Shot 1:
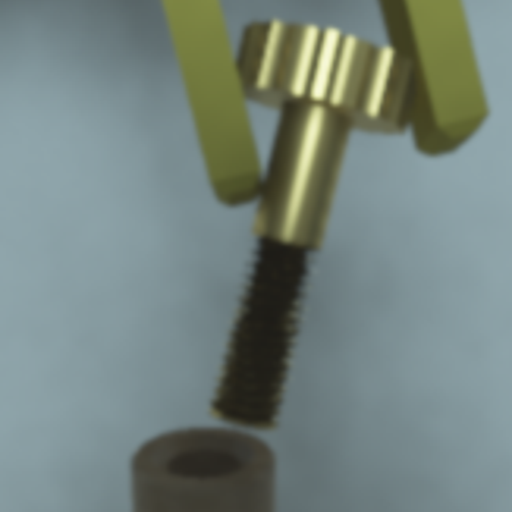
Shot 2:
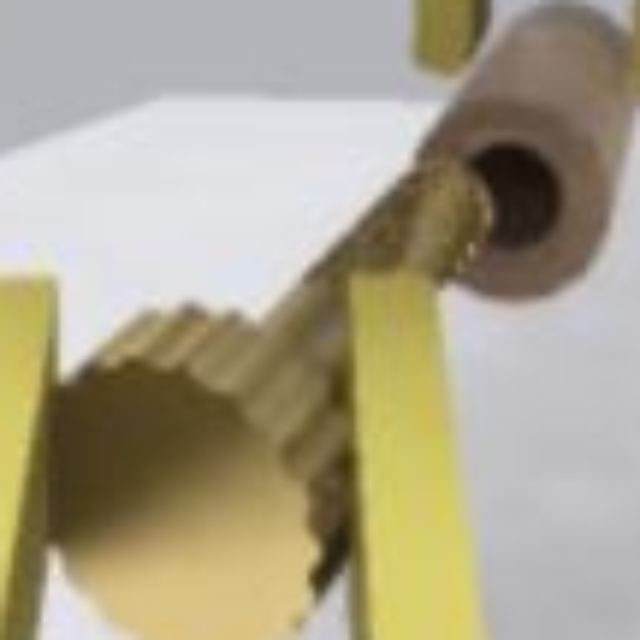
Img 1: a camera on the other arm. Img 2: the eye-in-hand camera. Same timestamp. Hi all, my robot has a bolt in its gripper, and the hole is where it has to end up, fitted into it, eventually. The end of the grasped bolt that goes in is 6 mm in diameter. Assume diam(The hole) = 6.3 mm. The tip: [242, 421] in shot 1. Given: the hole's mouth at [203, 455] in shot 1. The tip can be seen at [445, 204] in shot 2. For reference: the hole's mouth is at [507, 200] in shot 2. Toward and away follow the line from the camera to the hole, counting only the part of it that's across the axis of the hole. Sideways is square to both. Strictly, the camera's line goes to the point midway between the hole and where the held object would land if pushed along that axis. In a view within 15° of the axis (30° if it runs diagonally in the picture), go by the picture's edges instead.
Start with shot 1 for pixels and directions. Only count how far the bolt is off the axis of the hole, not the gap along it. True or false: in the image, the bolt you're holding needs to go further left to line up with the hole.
True
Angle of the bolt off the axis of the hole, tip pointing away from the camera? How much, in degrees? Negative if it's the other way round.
-13
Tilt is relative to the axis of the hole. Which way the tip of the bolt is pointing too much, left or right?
It points too much to the left.
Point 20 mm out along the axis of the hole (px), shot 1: [200, 214]
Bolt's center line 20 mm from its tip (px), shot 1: [301, 179]
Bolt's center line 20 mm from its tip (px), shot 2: [280, 388]
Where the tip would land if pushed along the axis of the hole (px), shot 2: [453, 191]
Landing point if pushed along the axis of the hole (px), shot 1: [242, 455]
